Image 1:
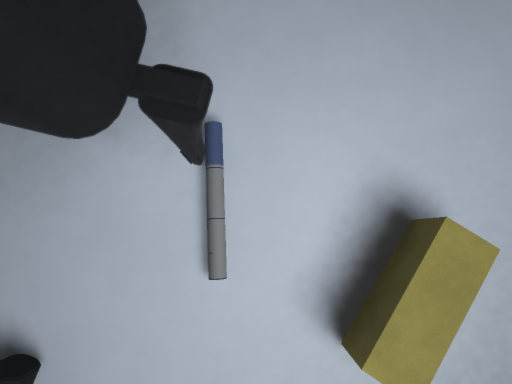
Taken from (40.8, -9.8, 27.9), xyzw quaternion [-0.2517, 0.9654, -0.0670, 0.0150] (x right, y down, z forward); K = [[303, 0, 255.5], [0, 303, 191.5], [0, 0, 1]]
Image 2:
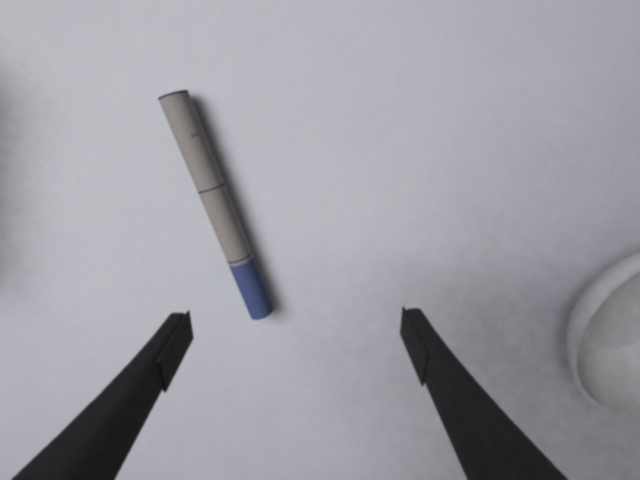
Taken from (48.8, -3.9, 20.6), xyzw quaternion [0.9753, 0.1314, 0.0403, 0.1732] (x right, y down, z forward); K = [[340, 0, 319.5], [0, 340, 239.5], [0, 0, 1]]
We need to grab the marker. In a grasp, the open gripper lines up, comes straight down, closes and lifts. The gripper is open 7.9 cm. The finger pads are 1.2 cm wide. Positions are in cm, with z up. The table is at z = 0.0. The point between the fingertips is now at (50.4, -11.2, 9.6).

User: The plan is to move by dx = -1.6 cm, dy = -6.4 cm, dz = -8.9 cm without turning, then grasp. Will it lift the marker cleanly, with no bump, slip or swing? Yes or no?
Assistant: No

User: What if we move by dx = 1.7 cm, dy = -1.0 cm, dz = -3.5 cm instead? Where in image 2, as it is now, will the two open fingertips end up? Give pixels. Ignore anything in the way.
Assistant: (246, 306) and (407, 303)

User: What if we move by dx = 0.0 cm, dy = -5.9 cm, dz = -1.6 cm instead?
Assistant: (184, 407) and (349, 403)
